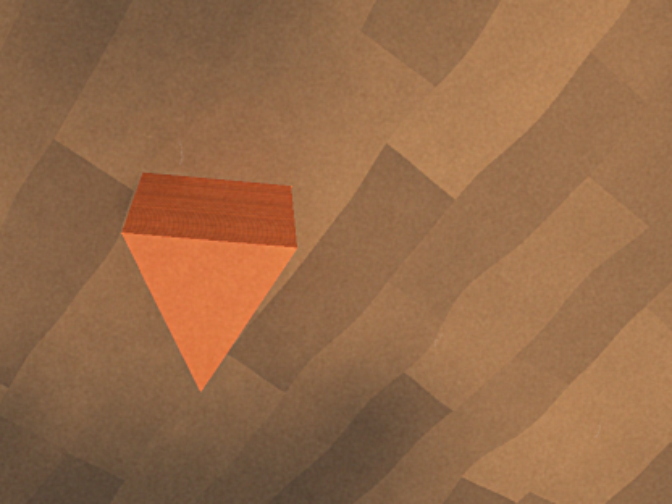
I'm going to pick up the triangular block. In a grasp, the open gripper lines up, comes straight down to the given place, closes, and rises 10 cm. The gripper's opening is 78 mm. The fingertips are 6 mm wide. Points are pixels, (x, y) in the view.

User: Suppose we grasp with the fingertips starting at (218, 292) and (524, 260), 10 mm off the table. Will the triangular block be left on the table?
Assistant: Yes
